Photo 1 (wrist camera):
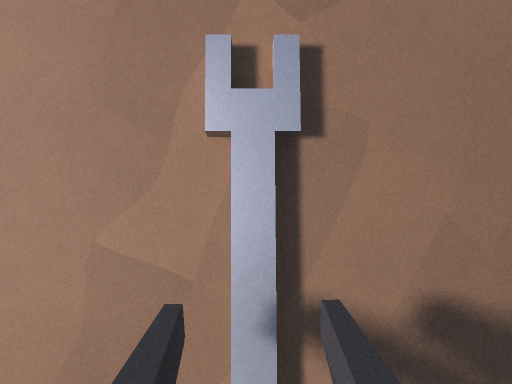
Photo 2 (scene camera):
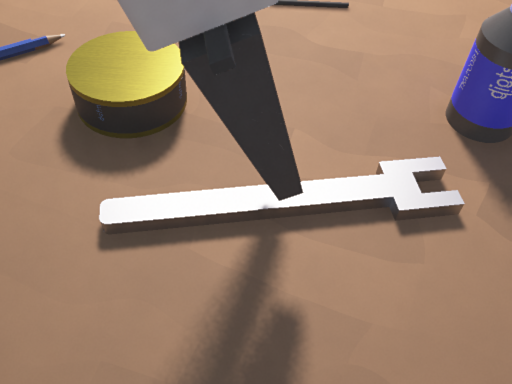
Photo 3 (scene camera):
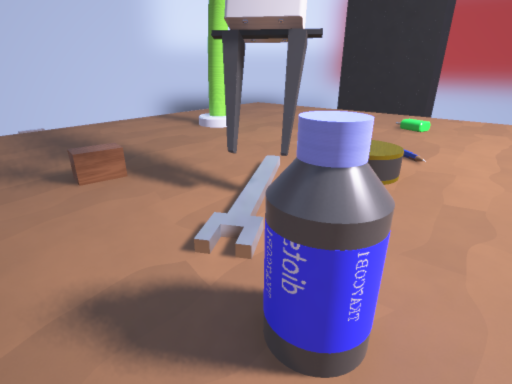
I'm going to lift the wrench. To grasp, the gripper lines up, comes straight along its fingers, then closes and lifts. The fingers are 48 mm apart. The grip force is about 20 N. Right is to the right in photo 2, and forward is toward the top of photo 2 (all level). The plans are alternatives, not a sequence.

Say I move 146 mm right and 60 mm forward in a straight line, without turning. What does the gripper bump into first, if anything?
The bottle

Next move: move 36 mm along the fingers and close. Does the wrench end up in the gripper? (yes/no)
yes

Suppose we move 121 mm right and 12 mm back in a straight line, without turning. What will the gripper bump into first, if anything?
Nothing
